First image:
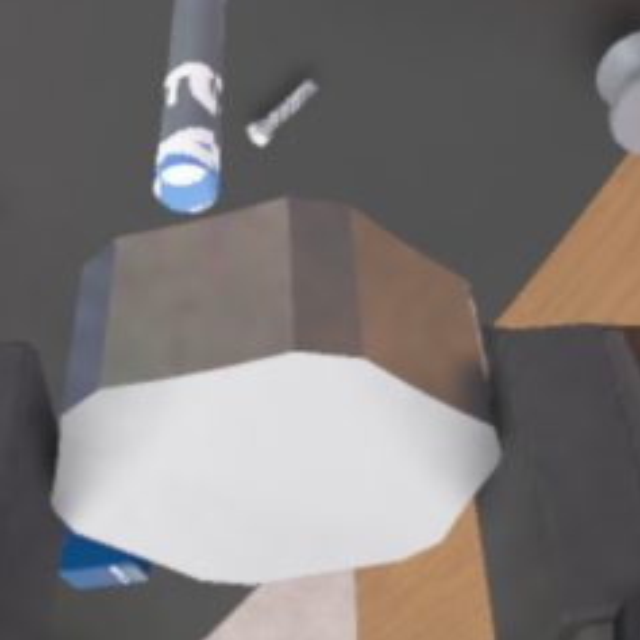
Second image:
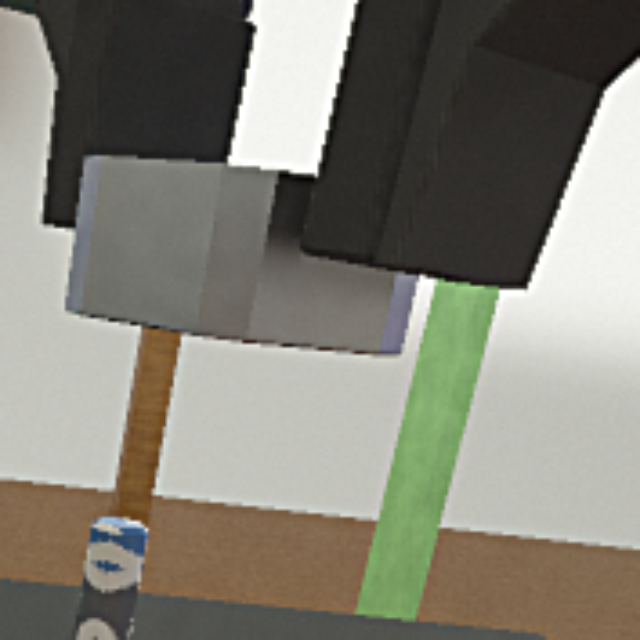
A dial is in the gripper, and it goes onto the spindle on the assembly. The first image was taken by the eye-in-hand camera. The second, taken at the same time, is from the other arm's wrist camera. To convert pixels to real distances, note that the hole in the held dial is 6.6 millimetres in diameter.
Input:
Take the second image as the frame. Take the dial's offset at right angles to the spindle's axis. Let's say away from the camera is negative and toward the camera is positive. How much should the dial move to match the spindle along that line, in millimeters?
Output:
-4 mm

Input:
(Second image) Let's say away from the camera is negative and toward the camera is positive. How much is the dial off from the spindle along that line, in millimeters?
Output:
+4 mm

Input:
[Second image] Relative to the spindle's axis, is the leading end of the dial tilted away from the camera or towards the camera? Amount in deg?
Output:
Away, 1 deg
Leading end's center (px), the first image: (268, 342)
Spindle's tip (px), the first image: (186, 193)
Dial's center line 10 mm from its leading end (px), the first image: (269, 443)
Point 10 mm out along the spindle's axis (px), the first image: (180, 266)
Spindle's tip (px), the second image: (121, 522)
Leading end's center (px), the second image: (231, 329)
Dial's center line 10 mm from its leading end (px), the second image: (250, 224)
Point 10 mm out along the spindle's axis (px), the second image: (136, 432)
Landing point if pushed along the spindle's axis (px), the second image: (190, 542)
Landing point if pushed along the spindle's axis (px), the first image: (266, 166)
